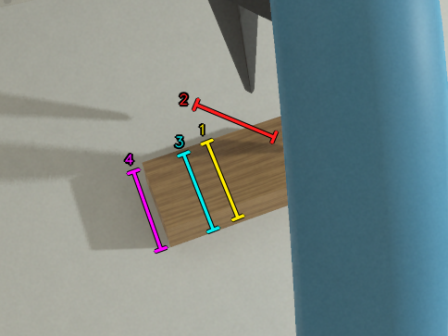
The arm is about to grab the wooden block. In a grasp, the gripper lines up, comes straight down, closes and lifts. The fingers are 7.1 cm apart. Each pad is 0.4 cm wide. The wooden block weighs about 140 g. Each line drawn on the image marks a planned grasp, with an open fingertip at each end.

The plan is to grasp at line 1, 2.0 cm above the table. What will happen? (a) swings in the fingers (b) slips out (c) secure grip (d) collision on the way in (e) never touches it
c
